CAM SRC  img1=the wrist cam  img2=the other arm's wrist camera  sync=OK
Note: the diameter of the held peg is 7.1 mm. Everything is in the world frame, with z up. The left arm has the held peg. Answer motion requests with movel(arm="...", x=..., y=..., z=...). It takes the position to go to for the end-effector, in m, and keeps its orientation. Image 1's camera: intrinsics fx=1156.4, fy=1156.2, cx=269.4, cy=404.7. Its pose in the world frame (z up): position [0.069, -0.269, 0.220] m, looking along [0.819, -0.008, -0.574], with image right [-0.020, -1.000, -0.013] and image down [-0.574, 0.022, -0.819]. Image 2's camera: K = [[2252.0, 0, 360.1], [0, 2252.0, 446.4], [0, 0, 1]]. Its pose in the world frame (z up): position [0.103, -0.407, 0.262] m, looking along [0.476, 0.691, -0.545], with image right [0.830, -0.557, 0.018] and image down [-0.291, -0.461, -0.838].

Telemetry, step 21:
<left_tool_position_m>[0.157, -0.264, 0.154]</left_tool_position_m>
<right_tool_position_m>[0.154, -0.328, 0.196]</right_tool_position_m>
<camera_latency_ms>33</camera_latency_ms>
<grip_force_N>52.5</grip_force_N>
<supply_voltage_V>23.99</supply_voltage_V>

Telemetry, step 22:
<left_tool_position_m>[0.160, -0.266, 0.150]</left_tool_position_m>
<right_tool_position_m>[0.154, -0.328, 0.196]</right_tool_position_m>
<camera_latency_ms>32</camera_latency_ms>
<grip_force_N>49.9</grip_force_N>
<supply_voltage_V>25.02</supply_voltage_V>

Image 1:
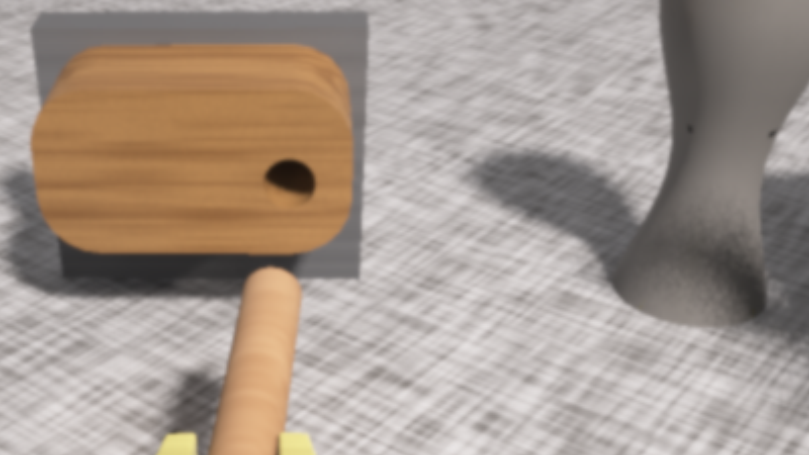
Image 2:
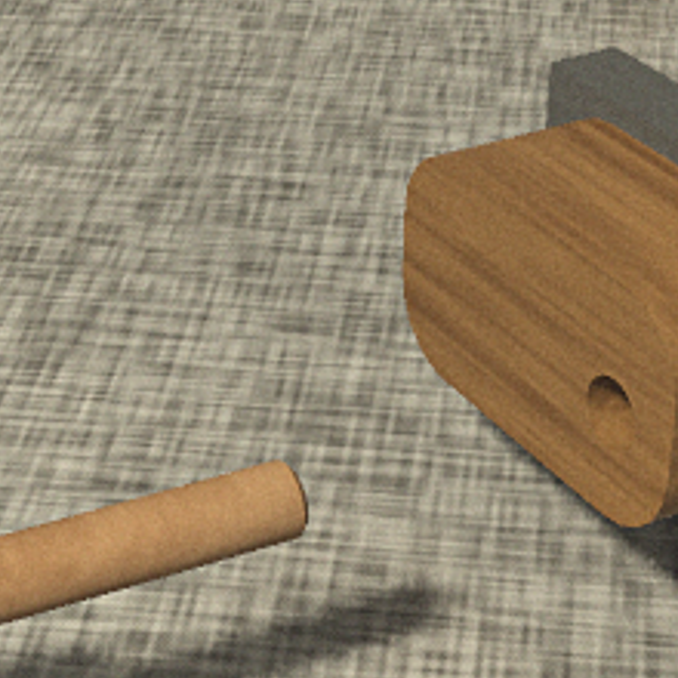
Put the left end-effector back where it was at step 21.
movel(arm="left", x=0.157, y=-0.264, z=0.154)
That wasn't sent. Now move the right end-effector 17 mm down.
movel(arm="right", x=0.154, y=-0.328, z=0.179)
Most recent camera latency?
32 ms
